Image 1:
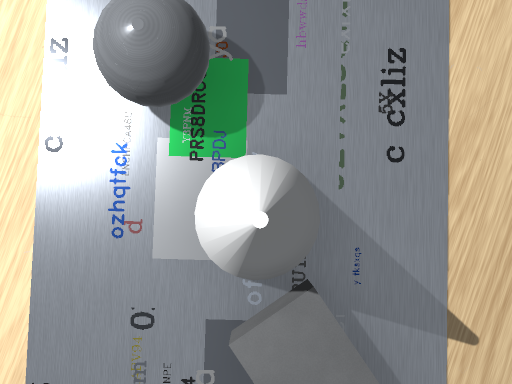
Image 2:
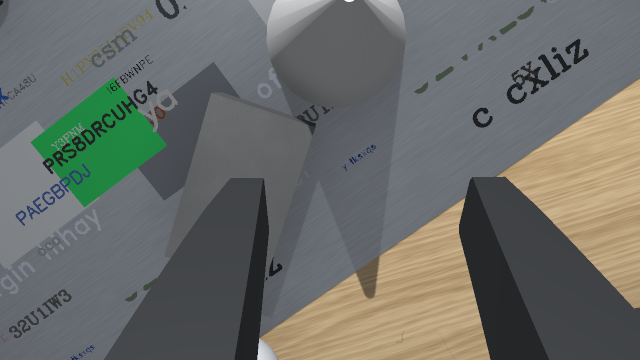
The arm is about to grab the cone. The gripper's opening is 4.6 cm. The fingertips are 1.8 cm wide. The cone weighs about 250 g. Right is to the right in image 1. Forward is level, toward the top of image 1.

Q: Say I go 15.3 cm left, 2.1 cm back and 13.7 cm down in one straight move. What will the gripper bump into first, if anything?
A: Nothing
